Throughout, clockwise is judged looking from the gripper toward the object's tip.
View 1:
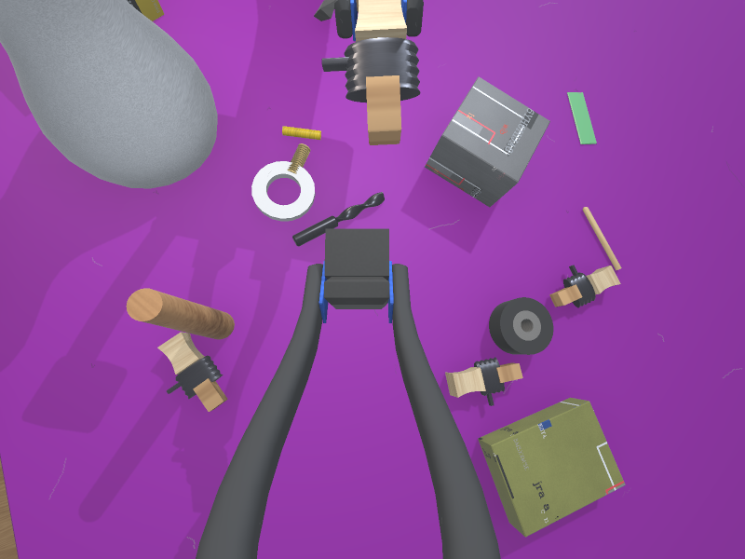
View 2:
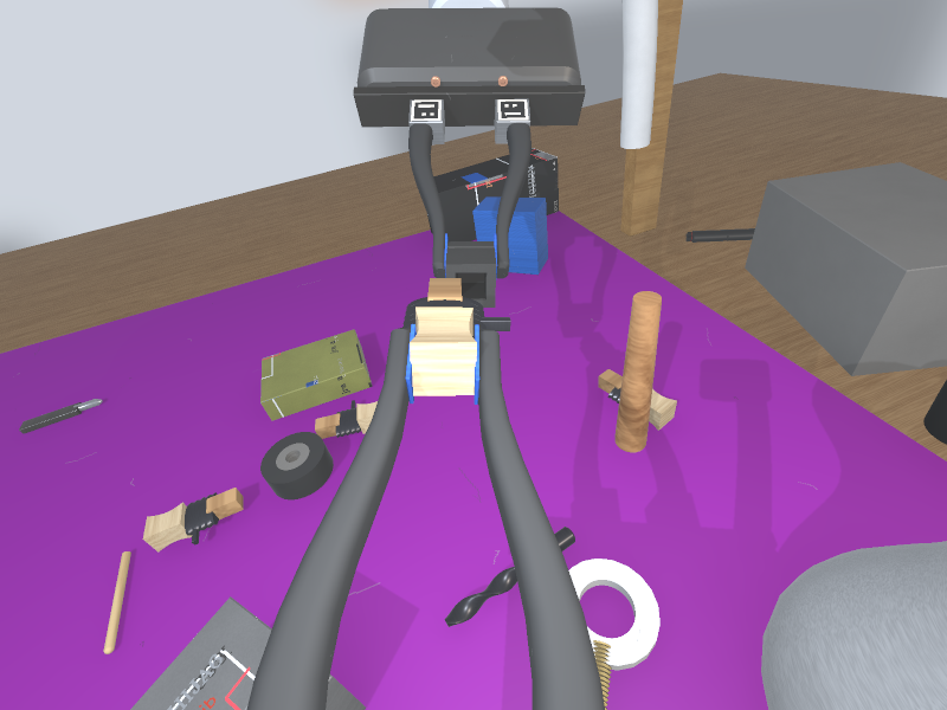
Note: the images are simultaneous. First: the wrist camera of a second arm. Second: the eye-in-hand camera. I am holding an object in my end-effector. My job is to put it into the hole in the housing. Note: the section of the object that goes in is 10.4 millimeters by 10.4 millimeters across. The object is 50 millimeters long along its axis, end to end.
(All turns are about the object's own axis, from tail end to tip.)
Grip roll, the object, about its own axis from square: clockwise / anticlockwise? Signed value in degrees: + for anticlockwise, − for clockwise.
0
